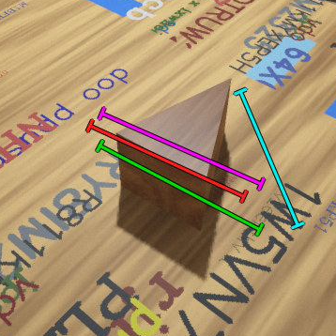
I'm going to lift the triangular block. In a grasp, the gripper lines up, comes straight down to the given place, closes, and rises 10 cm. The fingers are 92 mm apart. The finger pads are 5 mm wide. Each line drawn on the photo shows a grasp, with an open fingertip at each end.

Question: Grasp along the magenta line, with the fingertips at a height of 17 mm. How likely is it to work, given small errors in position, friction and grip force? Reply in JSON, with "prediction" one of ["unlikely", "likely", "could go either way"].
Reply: {"prediction": "likely"}
